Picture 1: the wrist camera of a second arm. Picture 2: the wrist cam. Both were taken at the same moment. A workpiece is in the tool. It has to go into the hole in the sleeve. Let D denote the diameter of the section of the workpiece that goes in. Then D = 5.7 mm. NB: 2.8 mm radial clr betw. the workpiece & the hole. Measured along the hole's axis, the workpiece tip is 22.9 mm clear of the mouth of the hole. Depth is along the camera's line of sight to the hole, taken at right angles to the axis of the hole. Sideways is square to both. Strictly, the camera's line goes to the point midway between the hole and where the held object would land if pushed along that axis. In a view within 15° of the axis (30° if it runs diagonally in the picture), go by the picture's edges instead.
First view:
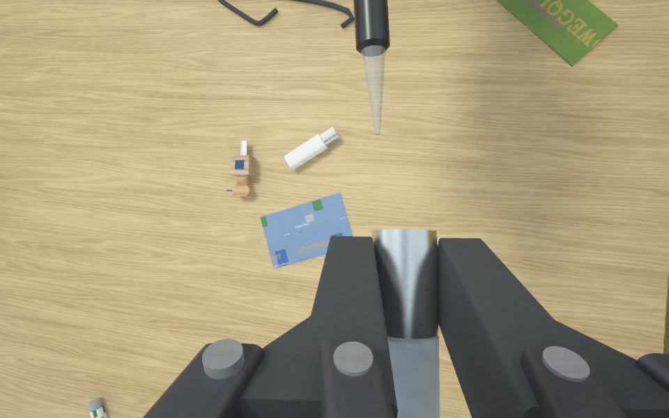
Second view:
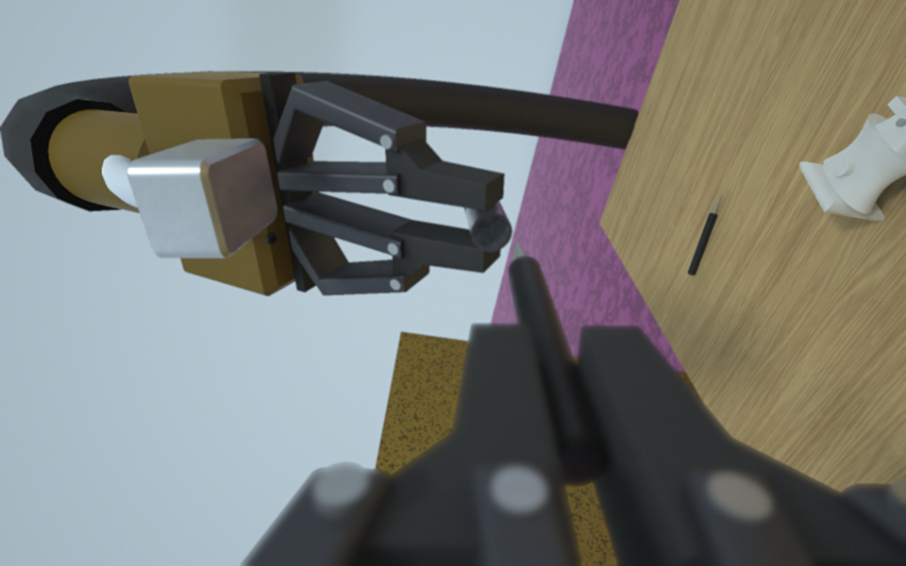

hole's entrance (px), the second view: [491, 232]
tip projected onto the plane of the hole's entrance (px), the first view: [377, 231]

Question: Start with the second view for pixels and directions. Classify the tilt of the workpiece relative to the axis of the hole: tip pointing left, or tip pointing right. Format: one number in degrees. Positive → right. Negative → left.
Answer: 4

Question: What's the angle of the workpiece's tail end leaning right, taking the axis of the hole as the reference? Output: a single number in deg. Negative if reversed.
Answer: -4

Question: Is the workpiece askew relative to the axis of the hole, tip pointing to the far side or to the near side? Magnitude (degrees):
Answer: far side, 6 deg
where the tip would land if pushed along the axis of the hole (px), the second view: [504, 217]
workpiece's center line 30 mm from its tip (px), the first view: [370, 8]

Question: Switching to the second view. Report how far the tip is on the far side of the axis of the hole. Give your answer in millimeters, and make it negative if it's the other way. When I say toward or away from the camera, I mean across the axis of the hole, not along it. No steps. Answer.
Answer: -3.3
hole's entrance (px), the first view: [403, 231]
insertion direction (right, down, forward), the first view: [-0.02, 0.99, -0.11]
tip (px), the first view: [377, 134]
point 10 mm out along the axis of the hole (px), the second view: [495, 244]
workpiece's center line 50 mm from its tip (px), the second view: [540, 329]

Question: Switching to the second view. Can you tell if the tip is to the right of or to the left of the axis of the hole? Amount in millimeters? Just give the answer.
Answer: right, 5.8 mm

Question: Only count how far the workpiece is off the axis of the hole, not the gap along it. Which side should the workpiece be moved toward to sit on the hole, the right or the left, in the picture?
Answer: left
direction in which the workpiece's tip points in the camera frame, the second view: [0.04, -0.40, 0.92]
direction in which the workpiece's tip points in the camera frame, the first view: [0.05, 1.00, -0.01]
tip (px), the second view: [517, 244]
